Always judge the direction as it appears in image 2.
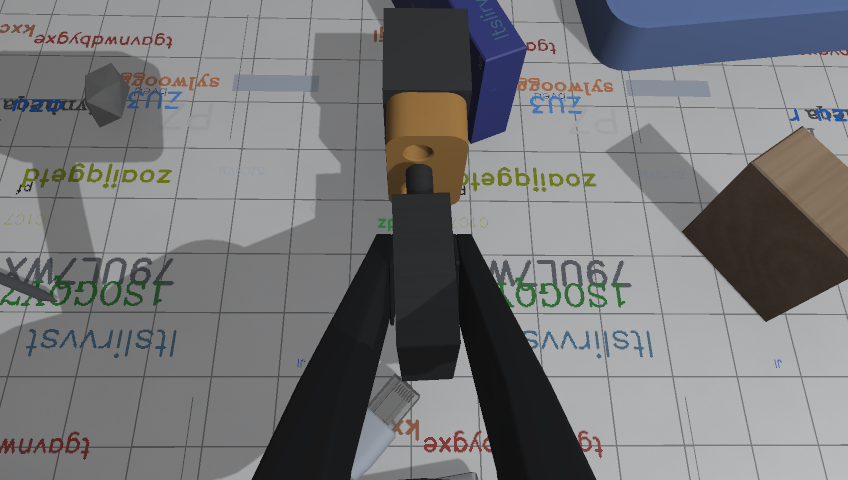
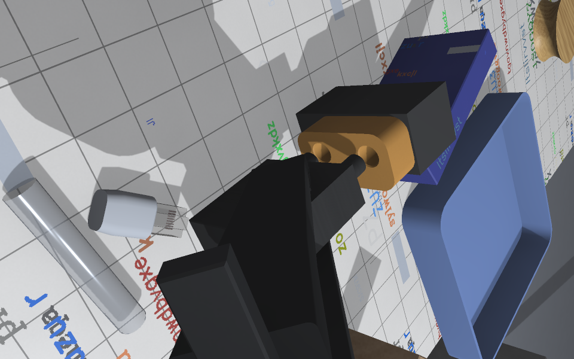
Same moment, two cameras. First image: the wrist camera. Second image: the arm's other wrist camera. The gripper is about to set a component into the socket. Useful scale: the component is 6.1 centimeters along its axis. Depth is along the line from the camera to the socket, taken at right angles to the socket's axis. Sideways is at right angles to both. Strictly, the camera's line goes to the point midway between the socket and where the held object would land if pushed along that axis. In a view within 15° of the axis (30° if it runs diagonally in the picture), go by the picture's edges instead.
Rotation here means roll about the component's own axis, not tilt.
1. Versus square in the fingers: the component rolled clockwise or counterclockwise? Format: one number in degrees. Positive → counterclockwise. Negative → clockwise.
0
